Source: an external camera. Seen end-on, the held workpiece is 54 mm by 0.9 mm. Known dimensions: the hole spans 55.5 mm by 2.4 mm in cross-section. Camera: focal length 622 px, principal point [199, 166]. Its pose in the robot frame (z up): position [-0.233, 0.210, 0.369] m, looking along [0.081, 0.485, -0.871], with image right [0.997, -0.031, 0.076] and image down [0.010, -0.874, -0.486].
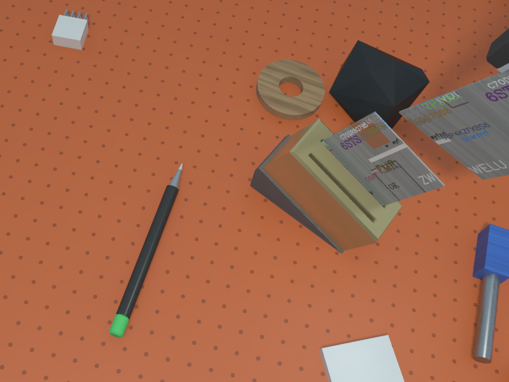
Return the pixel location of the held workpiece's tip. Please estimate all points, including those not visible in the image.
[441, 146]

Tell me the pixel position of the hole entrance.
[342, 187]

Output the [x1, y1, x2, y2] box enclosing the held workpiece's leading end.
[400, 113, 480, 178]

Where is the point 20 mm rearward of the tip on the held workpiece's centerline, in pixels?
[473, 137]

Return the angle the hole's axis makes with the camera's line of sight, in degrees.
36

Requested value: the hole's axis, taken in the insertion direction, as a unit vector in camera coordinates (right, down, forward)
[-0.34, 0.25, 0.91]

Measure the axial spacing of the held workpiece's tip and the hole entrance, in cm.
8.4

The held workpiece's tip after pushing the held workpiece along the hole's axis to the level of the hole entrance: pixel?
[342, 186]

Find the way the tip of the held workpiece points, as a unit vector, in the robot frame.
[-0.27, 0.31, -0.91]

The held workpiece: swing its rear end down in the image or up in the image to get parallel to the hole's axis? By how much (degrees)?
5 degrees up

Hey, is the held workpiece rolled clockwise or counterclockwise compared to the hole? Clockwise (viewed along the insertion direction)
counterclockwise

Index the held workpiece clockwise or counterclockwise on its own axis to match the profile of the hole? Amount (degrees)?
12 degrees clockwise

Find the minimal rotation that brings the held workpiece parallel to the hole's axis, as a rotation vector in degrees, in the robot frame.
[-5, -1, 1]
